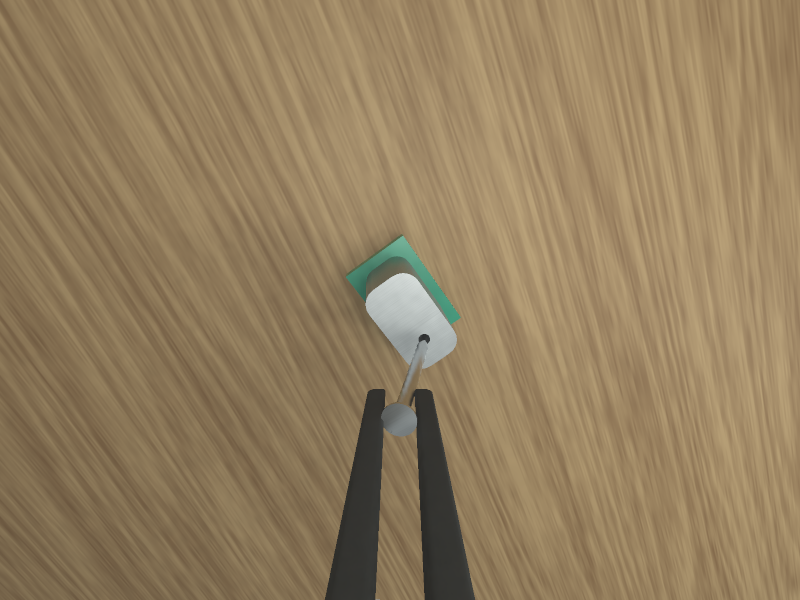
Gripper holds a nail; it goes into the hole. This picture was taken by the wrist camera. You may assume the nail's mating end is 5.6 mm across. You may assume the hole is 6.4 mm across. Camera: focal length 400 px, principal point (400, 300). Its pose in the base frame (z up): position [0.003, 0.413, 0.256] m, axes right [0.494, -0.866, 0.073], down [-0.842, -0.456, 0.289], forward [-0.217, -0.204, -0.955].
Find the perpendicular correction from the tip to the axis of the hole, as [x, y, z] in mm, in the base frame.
[-2.5, -2.9, 0.0]
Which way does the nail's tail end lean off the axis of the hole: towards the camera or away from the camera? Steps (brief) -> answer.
Tip at (424, 340)
50 mm back along its center line: (410, 384)
If it were straight, that would be at (441, 389)
The difference has a component of 12.0 px towards the camera
At about 2.23 px/mm, that's 12.0 / 2.23 = 5.4 mm
Its tail end leans asin(5.4 / 50) = 6° that way, so its tip points away from the camera
=> towards
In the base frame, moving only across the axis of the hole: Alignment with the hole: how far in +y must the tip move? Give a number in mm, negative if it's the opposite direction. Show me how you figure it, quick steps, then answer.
Move right ≈ 0.1 mm, along [0.74, -0.67, 0.00]
Move away from the camera ≈ 3.8 mm, along [-0.67, -0.74, 0.00]
y: 0.1 × -0.67 + 3.8 × -0.74 = -2.9 mm
=> -2.9
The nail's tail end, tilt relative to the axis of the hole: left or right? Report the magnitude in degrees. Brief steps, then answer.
Tip at (424, 340)
50 mm back along its center line: (410, 384)
If it were straight, that would be at (441, 389)
The difference has a component of 27.6 px left
At about 2.51 px/mm, that's 27.6 / 2.51 = 11.0 mm
Its tail end leans asin(11.0 / 50) = 13° that way, so its tip points right
=> 13 degrees left
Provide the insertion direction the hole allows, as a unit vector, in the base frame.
[0.00, 0.00, -1.00]
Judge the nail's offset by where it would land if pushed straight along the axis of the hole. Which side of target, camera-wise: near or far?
Near.
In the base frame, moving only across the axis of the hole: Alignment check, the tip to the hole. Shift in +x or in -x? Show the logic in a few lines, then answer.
Move right ≈ 0.1 mm, along [0.74, -0.67, 0.00]
Move away from the camera ≈ 3.8 mm, along [-0.67, -0.74, 0.00]
x: 0.1 × 0.74 + 3.8 × -0.67 = -2.5 mm
=> -x
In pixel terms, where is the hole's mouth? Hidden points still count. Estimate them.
(424, 339)
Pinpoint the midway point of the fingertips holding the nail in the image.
(399, 392)
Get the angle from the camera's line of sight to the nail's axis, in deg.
22
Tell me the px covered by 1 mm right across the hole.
1.8
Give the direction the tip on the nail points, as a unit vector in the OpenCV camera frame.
[0.17, -0.25, 0.95]
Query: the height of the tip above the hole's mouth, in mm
10.4
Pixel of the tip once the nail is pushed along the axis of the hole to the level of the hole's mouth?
(421, 333)
